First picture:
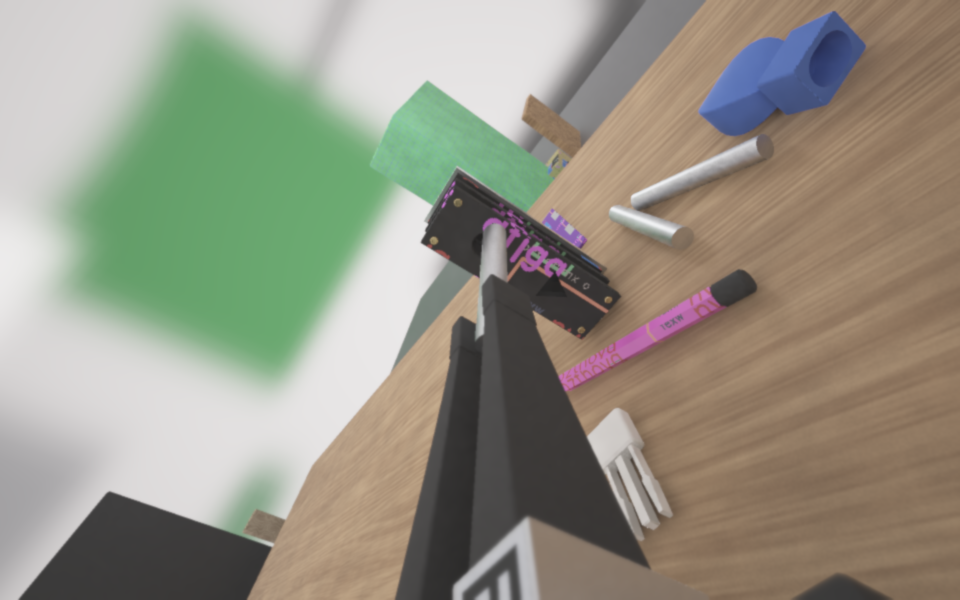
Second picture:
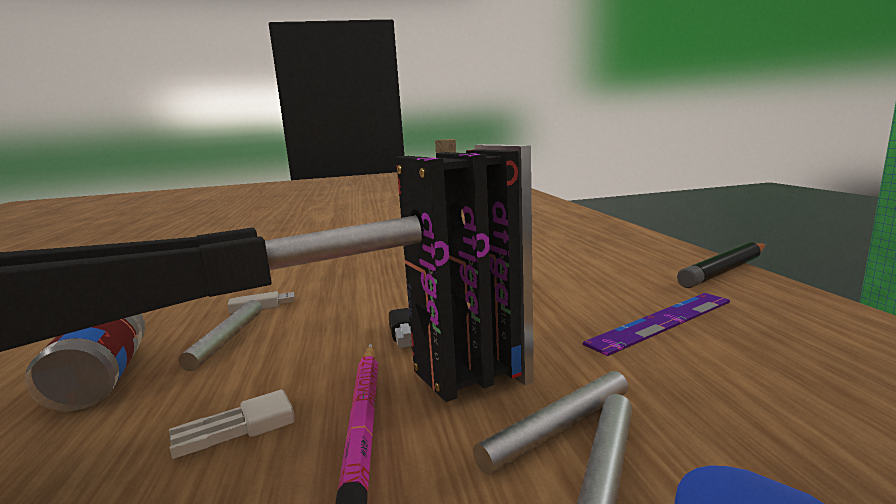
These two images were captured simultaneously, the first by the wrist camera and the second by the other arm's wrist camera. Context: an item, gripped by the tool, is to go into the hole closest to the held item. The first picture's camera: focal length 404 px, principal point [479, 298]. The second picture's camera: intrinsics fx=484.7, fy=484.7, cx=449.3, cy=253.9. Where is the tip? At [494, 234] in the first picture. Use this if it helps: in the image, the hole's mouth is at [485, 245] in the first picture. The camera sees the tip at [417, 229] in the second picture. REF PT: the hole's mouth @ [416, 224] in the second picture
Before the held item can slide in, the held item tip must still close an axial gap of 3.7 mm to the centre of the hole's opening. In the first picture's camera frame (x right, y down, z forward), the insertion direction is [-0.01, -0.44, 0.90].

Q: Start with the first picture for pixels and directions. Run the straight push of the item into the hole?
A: Not yet. Swing the item's tail end 4° to the right and 9° toward the viewer, pivoting on its tip. Move the item 5.7 mm to the left and 6.8 mm away from the viewer. Then push it straight in.
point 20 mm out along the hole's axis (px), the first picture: [486, 259]
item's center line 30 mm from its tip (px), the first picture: [493, 264]
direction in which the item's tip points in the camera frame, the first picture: [0.04, -0.59, 0.81]
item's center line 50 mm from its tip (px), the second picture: [297, 250]
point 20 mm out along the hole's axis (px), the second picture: [374, 231]
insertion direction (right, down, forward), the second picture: [0.87, -0.18, 0.46]
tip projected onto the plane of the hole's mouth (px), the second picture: [425, 227]
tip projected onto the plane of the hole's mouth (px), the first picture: [494, 232]
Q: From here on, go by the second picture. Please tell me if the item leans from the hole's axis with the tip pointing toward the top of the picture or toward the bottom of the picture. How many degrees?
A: 0°
